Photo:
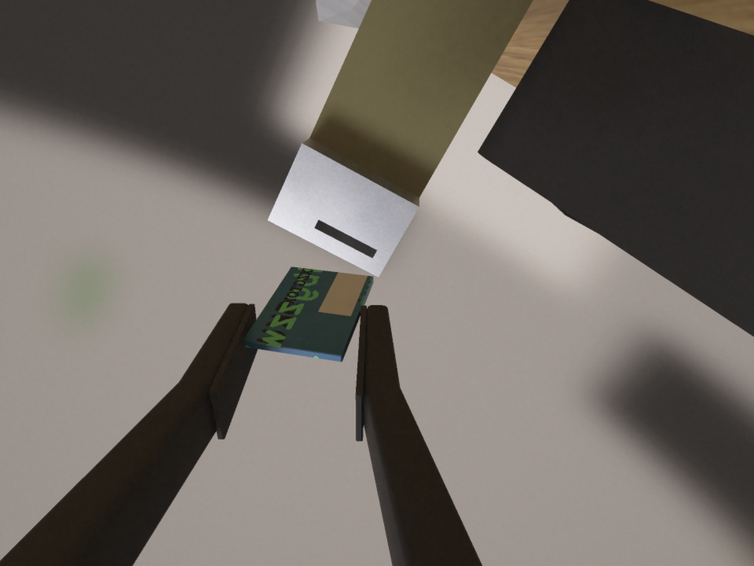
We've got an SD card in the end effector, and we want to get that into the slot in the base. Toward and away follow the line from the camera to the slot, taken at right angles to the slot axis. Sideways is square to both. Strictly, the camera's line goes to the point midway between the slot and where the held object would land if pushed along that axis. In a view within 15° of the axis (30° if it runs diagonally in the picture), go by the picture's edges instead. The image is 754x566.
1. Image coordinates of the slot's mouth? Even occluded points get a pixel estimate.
[345, 239]
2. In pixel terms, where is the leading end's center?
[332, 274]
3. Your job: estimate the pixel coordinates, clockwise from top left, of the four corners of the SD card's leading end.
[291, 266], [373, 275], [373, 282], [292, 272]
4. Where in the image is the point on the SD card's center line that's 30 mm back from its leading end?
[294, 345]
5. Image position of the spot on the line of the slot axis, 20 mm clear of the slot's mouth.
[338, 257]
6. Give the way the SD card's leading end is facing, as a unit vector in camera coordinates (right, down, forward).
[0.22, -0.57, 0.79]
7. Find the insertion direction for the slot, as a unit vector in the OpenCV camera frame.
[0.07, -0.40, 0.91]
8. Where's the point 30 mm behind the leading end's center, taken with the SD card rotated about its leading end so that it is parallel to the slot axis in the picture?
[311, 325]
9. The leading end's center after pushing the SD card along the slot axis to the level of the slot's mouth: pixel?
[354, 218]
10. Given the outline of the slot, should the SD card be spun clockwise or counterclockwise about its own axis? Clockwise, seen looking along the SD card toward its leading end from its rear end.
clockwise
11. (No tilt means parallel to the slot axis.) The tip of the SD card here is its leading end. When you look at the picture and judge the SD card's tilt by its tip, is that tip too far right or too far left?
The tip is too far right.
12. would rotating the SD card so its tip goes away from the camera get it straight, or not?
yes
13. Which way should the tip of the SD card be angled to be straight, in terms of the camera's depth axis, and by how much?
Away from the camera, 14°
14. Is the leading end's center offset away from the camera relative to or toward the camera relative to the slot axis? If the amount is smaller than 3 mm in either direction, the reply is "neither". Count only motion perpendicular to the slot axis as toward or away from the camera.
toward
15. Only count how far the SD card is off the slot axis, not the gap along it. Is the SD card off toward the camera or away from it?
toward
